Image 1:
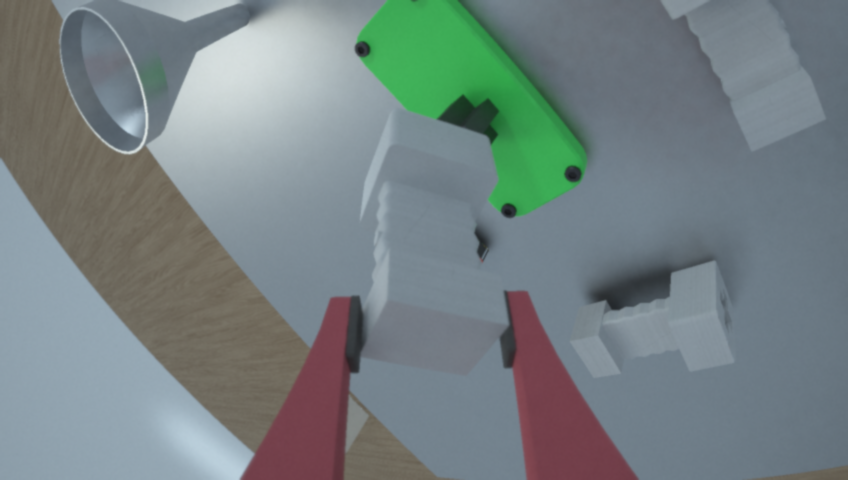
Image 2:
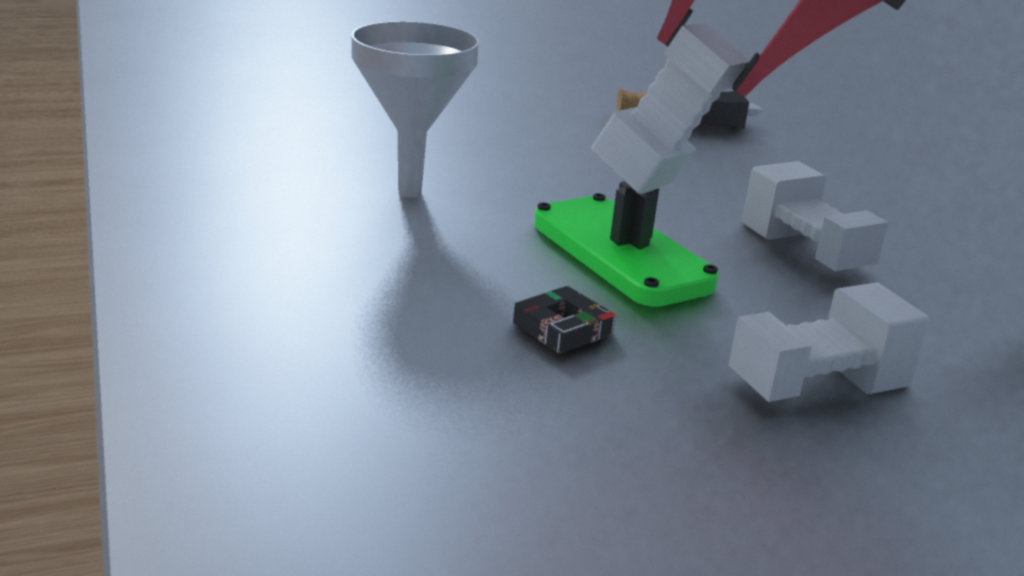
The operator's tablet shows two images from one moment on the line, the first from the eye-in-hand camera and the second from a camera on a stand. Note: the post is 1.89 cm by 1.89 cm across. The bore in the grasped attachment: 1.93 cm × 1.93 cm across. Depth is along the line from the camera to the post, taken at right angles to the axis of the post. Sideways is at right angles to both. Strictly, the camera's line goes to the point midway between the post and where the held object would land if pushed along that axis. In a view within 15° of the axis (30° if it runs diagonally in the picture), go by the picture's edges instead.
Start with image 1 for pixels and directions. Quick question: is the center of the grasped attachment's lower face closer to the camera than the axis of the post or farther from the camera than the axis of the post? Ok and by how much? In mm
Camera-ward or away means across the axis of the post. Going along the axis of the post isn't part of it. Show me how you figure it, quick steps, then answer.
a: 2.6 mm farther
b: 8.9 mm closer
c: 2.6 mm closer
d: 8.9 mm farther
Image 1: leading end at (425, 162), post at (448, 151)
Image 2: leading end at (631, 165), post at (638, 185)
Let g be the gap along the axis, d the offset away from image 1's camera, and s the offset to the right in image 1
s ≈ -3.1 mm
In image 1 it looks 7.0 mm out along the axis: 0.59 g + 0.81 d + 0.01 s = 7.0
In image 2 it looks 7.8 mm out along the axis: 0.93 g - 0.28 d - 0.24 s = 7.8
Solving: g = 8.4 mm, d = 2.6 mm
Answer: a

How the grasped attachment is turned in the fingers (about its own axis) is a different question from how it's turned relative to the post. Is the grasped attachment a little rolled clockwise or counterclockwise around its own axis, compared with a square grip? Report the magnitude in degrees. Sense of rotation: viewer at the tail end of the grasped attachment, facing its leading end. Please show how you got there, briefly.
Across its leading end, its midline runs from (376, 148) to (471, 176)
Square in the fingers, that would run from (374, 164) to (475, 161)
So it's rolled about 22° clockwise
Answer: 22° clockwise

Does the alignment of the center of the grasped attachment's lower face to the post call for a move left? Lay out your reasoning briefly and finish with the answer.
Leading end at (425, 162), post at (448, 151)
Gap along the axis ≈ 8.3 mm
Pushed straight on, it lands at (436, 149)
Its miss has a component of 10.1 px left
Scale that way ≈ 3.21 px/mm
Offset = 10.1 / 3.21 = 3.1 mm
Answer: No

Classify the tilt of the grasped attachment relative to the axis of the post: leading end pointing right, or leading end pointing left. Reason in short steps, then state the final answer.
Leading end at (425, 162)
50 mm back along its center line: (429, 290)
If it were straight, that would be at (334, 268)
The difference has a component of 86.0 px right
At about 4.43 px/mm, that's 86.0 / 4.43 = 19.4 mm
Its tail end leans asin(19.4 / 50) = 23° that way, so its leading end points left
Answer: Left

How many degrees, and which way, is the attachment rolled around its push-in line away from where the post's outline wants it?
22° counterclockwise.
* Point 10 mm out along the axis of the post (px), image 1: (435, 166)
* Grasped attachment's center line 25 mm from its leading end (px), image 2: (663, 120)
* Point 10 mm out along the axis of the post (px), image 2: (641, 163)
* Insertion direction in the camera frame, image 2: [-0.08, 0.88, 0.46]
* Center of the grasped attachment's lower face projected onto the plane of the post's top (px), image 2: (629, 184)

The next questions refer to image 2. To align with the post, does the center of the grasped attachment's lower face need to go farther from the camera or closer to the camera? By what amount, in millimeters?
0.1 mm closer

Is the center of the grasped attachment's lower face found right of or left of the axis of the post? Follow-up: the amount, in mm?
4.1 mm left

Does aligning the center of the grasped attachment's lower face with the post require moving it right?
Yes
